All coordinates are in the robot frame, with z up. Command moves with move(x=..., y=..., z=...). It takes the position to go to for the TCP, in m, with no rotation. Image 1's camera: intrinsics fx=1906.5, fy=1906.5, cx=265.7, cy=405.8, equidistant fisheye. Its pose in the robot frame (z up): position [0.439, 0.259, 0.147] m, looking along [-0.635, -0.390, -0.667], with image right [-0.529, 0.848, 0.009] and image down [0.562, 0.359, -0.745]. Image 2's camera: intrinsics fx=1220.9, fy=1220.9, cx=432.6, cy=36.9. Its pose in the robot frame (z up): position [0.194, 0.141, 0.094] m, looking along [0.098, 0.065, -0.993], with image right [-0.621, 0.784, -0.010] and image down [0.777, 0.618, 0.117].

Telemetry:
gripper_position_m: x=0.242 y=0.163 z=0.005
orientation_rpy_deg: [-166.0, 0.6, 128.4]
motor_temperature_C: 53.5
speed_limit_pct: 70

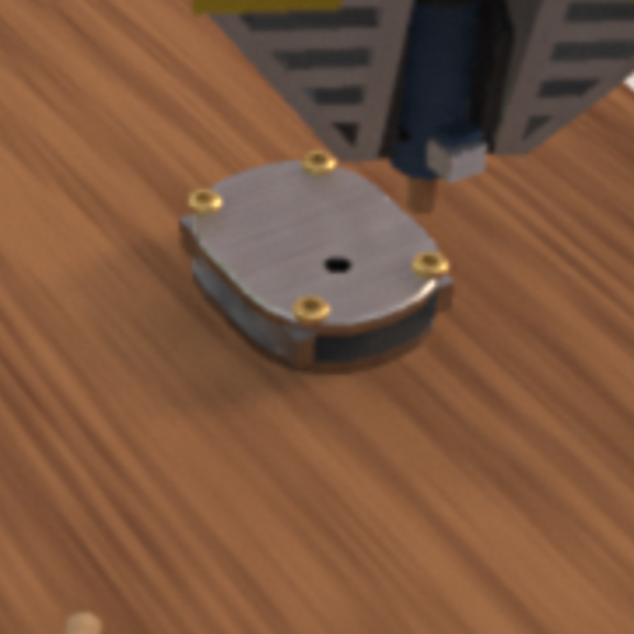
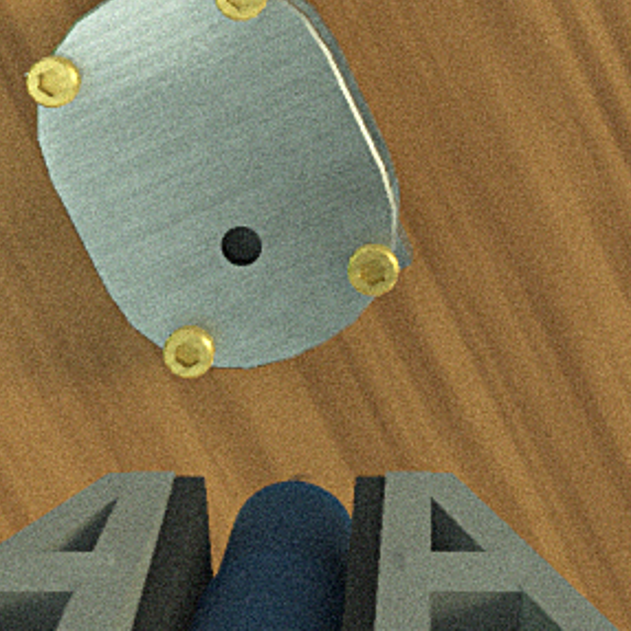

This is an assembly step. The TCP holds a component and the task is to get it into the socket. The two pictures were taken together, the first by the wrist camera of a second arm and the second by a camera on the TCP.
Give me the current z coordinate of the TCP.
0.005

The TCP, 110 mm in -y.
move(x=0.242, y=0.053, z=0.005)
